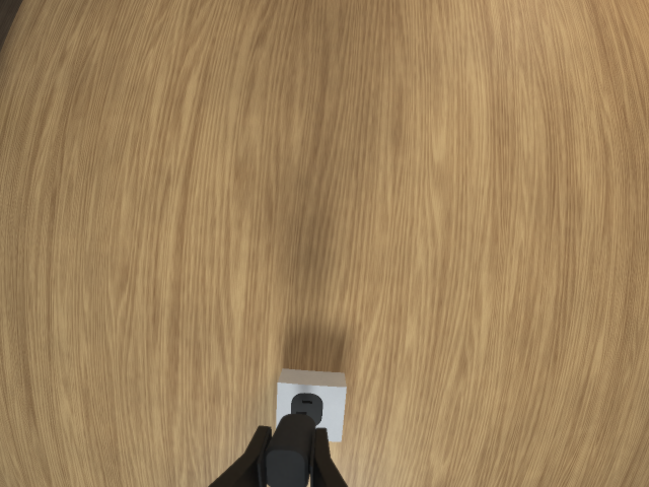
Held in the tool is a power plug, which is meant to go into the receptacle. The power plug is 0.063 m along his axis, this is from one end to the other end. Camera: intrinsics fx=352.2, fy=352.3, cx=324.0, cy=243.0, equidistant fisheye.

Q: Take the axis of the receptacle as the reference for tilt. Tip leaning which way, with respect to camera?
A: Away from the camera.
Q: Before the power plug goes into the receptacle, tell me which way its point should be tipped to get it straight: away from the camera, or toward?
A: Toward
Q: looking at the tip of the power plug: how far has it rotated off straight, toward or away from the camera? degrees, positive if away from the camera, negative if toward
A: +4°
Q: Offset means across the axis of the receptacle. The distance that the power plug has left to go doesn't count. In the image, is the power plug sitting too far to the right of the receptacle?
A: No
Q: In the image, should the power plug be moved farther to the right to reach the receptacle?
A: Yes
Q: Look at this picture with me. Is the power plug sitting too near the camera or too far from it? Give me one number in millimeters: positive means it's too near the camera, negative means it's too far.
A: -2 mm
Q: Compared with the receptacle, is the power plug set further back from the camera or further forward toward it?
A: Further back
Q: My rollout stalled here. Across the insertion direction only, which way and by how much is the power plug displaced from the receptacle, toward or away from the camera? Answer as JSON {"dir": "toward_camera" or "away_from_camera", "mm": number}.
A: {"dir": "away_from_camera", "mm": 2}
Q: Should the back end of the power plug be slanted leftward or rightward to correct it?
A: It should be slanted rightward.
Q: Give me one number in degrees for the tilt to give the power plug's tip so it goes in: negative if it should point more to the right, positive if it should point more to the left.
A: +4°
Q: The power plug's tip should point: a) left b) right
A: a
